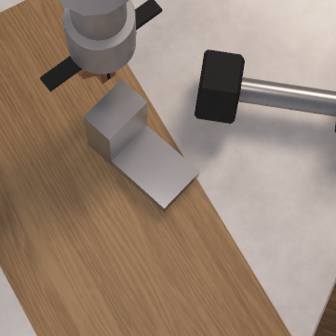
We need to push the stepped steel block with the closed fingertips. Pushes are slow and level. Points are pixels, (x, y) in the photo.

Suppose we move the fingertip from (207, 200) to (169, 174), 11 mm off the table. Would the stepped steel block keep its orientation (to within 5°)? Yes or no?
Yes
